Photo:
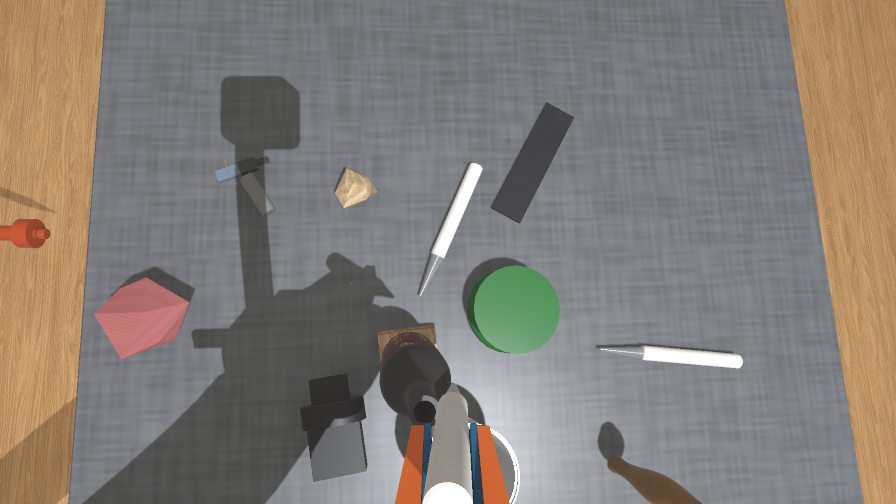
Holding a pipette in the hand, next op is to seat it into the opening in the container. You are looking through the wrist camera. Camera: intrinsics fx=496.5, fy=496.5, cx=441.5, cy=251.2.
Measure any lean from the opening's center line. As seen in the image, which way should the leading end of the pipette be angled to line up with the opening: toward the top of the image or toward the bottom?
bottom
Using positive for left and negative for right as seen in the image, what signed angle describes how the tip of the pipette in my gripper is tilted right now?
-8°
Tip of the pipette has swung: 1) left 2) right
2
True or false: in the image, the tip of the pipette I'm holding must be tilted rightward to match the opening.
False
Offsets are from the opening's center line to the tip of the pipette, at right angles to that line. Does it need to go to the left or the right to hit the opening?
left
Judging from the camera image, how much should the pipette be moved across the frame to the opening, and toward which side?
12.8 mm toward the left
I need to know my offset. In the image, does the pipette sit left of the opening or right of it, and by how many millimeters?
Right of it, 12.8 mm
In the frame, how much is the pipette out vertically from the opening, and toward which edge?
11.5 mm, toward the top edge
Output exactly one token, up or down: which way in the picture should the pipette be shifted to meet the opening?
down
